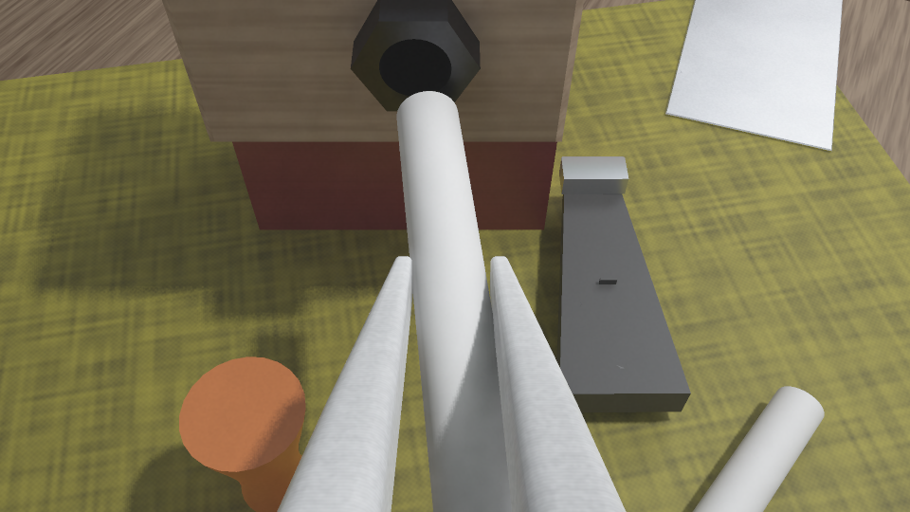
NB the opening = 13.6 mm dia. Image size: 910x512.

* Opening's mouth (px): (415, 68)
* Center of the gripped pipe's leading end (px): (427, 116)
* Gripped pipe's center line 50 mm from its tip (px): (455, 327)
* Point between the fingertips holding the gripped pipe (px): (451, 275)
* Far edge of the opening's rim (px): (414, 96)
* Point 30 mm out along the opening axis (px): (410, 188)
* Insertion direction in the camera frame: [0.00, -0.80, 0.60]
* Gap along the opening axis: 4 mm
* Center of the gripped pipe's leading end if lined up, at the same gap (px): (414, 84)
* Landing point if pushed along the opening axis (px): (427, 100)
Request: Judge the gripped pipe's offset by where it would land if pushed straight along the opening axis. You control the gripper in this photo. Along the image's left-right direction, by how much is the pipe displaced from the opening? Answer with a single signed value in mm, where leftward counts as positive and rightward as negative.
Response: -3 mm
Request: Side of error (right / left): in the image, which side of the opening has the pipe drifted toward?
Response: Right
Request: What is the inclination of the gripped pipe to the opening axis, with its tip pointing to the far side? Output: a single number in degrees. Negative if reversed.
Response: 4
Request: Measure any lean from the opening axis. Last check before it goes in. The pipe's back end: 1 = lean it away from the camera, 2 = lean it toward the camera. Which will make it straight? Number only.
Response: 1
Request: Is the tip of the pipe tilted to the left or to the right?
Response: The tip is tilted to the left.
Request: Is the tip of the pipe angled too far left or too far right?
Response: Too far left
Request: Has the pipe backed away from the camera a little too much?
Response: Yes
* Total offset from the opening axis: 8 mm
